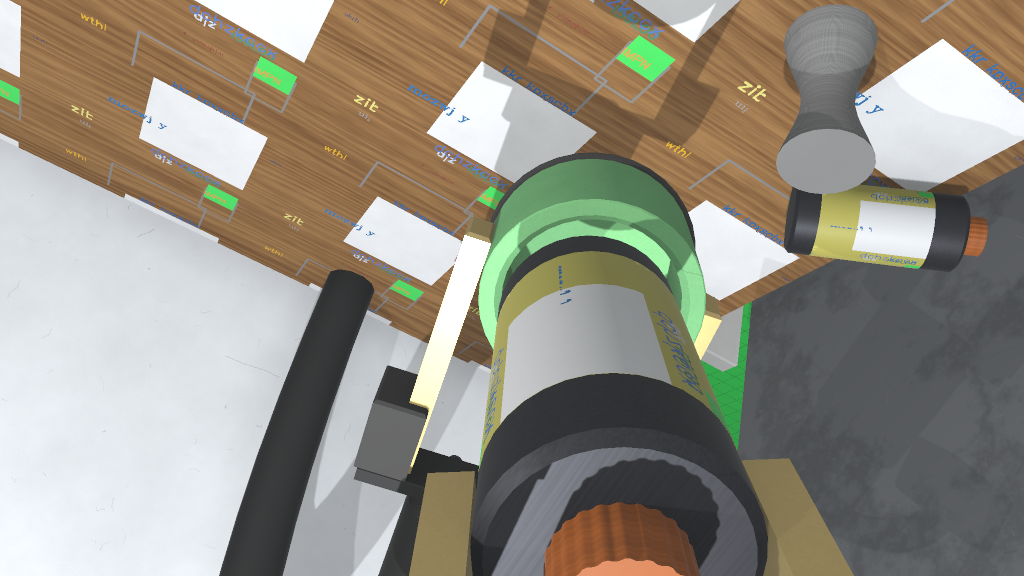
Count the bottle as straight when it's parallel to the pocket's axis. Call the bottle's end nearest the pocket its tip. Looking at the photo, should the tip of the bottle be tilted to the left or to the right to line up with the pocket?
To the right.
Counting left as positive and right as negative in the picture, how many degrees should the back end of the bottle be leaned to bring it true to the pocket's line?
3°
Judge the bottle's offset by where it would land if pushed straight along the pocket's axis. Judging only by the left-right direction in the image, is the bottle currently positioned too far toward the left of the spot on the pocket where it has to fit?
Yes
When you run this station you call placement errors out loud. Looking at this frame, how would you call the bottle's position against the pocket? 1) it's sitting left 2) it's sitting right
1
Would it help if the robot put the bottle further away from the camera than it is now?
Yes
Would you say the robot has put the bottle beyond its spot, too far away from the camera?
No
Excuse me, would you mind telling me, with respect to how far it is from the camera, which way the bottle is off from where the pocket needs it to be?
Too near the camera
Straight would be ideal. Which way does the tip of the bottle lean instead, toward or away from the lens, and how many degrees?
Away from the lens, 6°
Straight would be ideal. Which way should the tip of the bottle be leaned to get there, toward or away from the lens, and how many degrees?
Toward the lens, 6°
